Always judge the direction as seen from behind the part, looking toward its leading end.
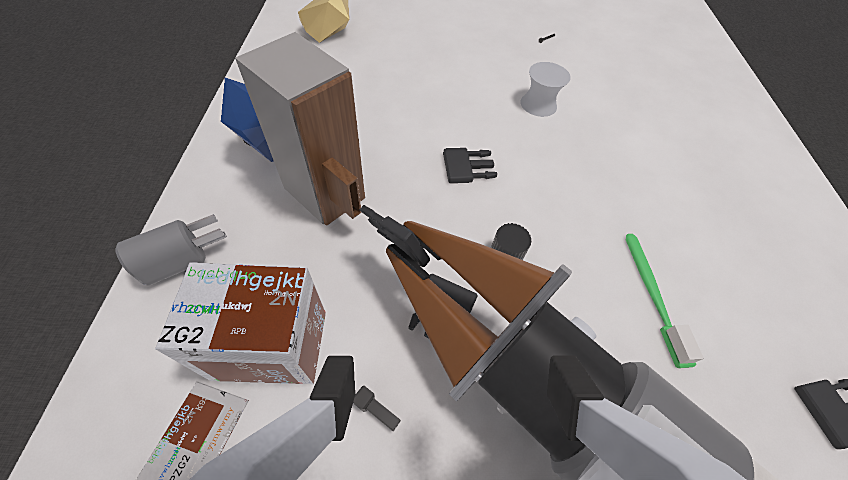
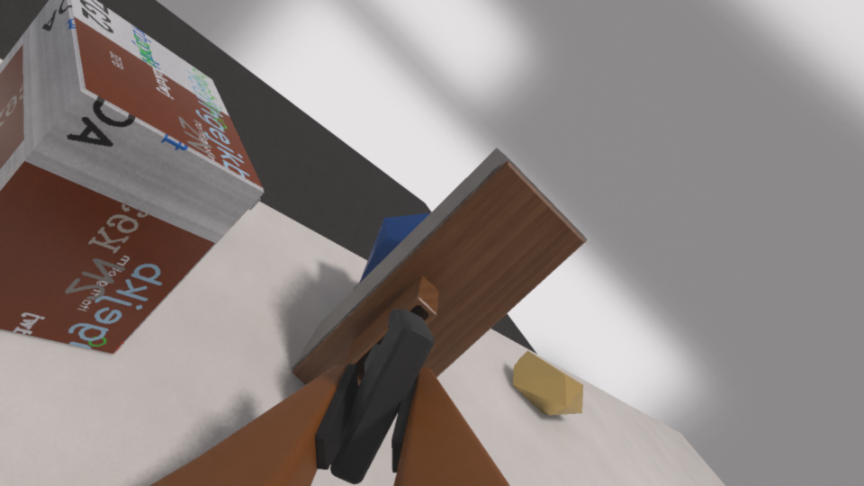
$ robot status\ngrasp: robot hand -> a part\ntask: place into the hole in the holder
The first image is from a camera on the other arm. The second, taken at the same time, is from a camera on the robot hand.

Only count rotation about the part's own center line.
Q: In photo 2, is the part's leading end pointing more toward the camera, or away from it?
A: Away
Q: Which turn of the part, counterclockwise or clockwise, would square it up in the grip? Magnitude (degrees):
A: 27° counterclockwise
